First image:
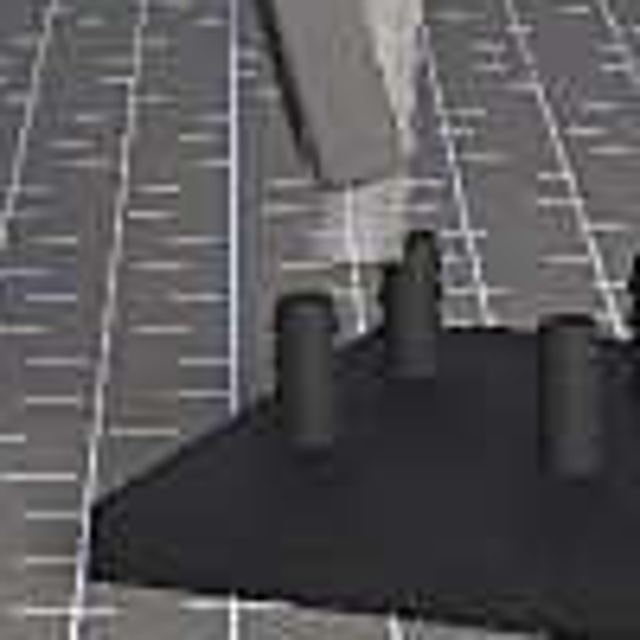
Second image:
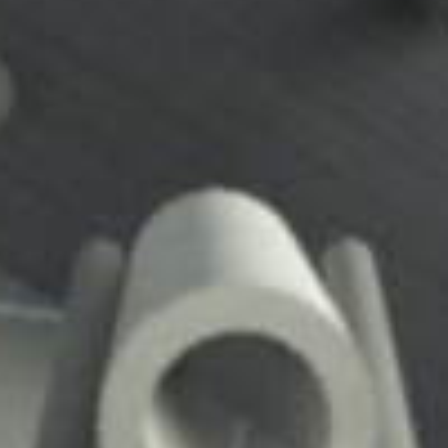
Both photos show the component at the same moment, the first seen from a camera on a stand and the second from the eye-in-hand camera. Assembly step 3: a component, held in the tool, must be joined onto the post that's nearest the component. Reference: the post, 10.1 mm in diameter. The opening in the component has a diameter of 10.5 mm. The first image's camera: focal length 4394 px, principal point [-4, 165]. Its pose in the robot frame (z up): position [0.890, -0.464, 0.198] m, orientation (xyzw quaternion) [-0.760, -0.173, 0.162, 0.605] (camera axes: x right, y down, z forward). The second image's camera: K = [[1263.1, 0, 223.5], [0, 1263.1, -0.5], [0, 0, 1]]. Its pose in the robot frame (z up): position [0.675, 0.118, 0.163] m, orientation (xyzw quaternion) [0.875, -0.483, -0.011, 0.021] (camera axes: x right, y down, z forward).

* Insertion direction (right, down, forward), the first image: [0.04, 0.98, 0.22]
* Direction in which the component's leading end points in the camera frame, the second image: [-0.04, 0.03, 1.00]
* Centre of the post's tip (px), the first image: [304, 297]
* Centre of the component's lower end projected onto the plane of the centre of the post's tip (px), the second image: [215, 261]
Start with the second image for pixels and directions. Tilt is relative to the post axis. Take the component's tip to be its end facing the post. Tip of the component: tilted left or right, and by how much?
Left by 2°
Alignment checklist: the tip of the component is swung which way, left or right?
left
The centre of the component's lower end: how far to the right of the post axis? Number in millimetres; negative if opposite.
-5
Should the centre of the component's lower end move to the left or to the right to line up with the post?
Right
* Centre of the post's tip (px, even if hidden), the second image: [274, 337]
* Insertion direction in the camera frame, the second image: [0.00, -0.05, 1.00]
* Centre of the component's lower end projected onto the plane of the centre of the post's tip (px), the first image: [349, 285]
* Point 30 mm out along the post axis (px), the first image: [300, 91]
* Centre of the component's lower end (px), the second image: [215, 275]
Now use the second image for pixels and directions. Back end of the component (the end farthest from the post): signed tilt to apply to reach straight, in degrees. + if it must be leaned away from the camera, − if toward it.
5°
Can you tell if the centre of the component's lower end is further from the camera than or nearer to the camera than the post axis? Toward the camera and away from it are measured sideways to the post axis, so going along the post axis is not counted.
Nearer
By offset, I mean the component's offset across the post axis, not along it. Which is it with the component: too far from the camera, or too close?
Too close to the camera, 8 mm.
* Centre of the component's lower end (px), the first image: [348, 250]
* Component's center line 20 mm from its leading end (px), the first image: [358, 115]
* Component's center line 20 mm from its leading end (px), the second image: [222, 324]
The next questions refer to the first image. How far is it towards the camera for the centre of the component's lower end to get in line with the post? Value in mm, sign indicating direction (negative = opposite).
7
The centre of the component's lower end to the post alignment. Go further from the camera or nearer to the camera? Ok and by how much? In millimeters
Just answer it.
7 mm nearer
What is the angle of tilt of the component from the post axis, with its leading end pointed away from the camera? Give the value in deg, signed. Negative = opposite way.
1
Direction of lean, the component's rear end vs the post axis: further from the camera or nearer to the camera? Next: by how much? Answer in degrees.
1° nearer
